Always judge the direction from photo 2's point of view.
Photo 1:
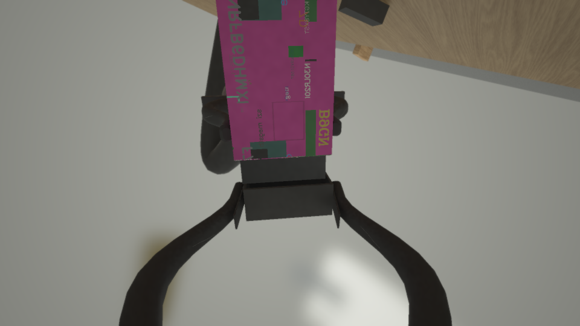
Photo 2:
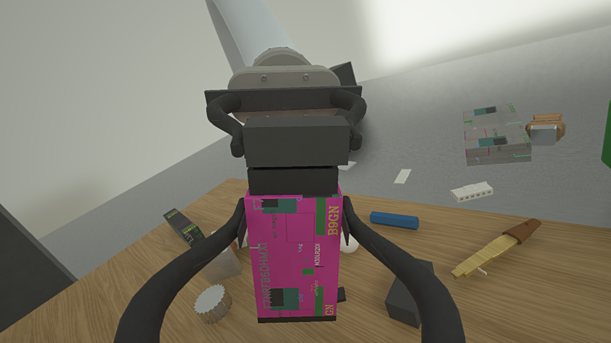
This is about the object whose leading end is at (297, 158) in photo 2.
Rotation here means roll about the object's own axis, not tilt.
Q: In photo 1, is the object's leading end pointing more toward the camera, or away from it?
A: Toward
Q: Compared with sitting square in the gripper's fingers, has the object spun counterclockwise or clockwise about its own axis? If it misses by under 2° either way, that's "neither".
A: Clockwise
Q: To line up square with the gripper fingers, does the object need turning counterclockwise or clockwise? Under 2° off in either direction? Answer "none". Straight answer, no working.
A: Counterclockwise
